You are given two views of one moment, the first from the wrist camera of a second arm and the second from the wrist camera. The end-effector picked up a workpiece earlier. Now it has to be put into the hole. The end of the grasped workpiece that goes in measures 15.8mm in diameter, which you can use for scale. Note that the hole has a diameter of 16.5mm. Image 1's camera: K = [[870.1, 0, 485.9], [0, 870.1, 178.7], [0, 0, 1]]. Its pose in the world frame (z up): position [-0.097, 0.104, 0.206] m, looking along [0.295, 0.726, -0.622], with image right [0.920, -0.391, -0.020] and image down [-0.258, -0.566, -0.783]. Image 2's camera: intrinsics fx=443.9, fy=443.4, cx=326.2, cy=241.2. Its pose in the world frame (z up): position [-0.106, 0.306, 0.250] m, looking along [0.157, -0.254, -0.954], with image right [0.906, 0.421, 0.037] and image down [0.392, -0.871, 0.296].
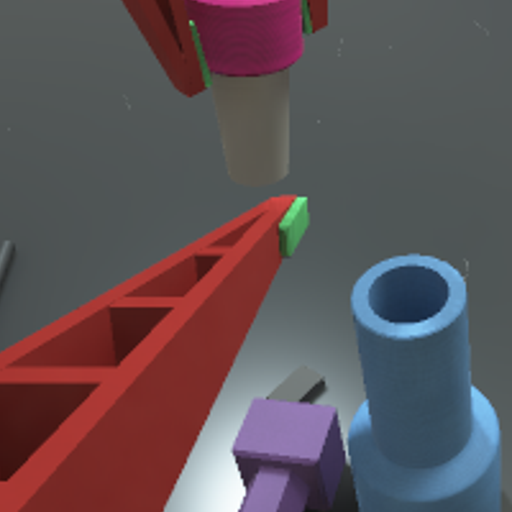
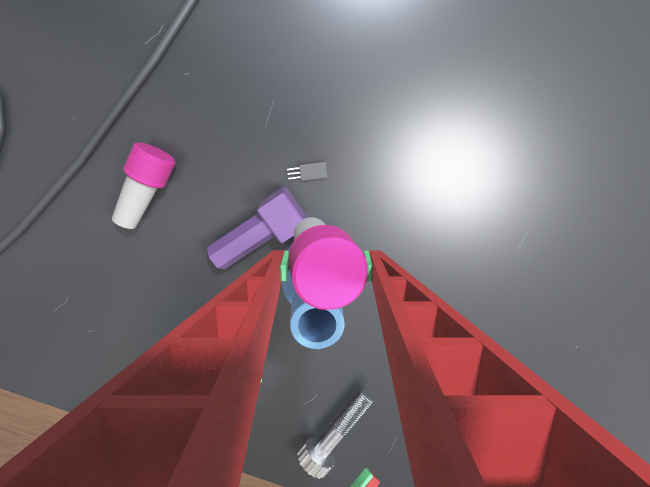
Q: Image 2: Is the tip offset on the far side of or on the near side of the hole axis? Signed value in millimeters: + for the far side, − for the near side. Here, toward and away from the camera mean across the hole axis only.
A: -44.0
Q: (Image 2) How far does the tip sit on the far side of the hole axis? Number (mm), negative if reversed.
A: -44.0
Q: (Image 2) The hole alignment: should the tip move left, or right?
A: right
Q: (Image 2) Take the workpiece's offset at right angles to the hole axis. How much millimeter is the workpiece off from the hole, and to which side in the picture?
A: 1.5 mm to the left
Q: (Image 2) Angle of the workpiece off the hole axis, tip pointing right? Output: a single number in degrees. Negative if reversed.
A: -7
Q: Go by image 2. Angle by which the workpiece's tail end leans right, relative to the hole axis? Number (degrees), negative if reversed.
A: 7
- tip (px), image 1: (258, 170)
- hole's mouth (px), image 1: (408, 293)
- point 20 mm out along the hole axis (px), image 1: (400, 219)
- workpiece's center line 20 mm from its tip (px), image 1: (251, 88)
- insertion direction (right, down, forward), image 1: [0.02, 0.78, 0.62]
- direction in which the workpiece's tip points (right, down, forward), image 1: [-0.06, 0.84, 0.54]
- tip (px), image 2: (311, 233)
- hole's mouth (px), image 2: (317, 325)
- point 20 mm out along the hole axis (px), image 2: (318, 350)
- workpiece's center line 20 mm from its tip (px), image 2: (318, 250)
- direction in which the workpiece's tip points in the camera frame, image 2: [-0.17, -0.29, 0.94]
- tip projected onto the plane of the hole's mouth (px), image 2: (310, 226)
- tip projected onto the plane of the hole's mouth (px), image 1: (267, 207)
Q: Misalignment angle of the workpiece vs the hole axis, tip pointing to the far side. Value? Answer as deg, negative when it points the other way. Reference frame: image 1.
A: -4
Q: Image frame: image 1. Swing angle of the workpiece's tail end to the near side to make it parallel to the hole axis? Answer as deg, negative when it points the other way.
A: 4
